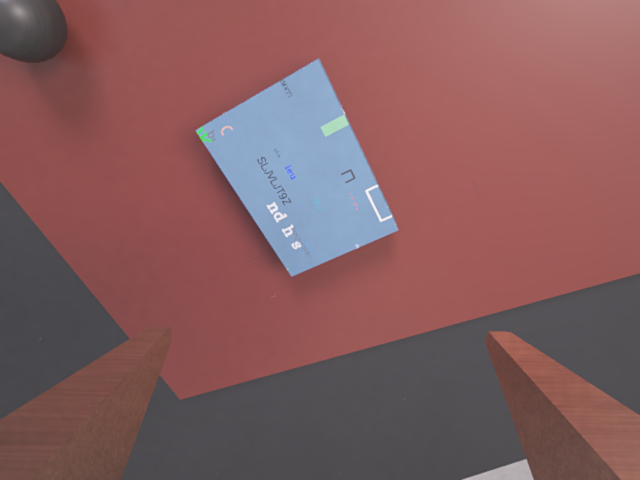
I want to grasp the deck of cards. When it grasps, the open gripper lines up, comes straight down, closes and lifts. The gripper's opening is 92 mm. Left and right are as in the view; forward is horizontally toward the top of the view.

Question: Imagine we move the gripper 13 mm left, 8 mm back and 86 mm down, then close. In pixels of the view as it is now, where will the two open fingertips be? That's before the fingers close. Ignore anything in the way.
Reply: [213, 228] and [394, 230]

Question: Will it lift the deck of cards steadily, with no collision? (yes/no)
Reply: no
